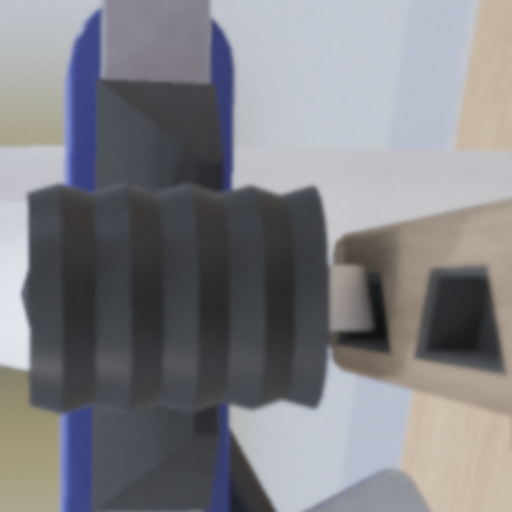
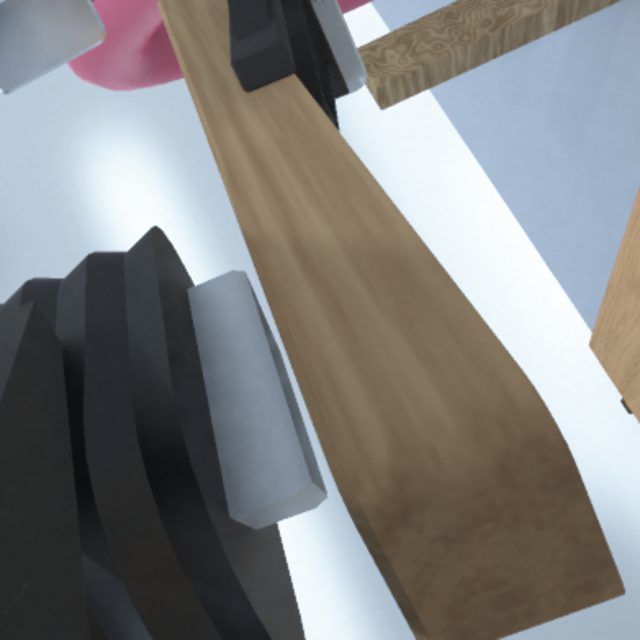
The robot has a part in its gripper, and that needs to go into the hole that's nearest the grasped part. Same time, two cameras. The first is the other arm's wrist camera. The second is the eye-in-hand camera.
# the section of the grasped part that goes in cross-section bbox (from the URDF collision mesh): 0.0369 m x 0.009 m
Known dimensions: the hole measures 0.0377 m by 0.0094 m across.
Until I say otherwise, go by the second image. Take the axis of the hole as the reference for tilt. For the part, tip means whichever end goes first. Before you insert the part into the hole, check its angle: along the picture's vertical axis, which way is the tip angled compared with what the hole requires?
Down
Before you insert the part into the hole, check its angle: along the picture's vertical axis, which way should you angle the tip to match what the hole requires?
Up
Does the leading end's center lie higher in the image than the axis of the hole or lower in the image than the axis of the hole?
lower
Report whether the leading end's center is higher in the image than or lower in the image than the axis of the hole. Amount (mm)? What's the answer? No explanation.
2 mm lower
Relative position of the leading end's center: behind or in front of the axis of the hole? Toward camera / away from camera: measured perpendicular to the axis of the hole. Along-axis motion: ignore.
behind
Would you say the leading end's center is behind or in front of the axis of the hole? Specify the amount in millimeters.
1 mm behind
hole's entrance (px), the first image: (362, 311)
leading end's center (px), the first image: (347, 297)
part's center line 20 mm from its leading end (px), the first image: (213, 297)
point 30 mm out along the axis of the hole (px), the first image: (160, 308)
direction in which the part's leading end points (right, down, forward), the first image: [0.98, -0.01, 0.20]
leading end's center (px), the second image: (287, 387)
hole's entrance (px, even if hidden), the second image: (299, 362)
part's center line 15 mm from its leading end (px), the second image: (159, 436)
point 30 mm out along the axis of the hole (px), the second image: (49, 469)
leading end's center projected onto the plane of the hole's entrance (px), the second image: (307, 378)
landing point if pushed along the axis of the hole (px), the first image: (362, 297)
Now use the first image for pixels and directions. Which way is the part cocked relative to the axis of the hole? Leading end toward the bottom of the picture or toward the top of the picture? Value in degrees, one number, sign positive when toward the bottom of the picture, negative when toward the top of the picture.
-1
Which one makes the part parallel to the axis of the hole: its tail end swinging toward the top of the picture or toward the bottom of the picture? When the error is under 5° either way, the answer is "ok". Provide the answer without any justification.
ok
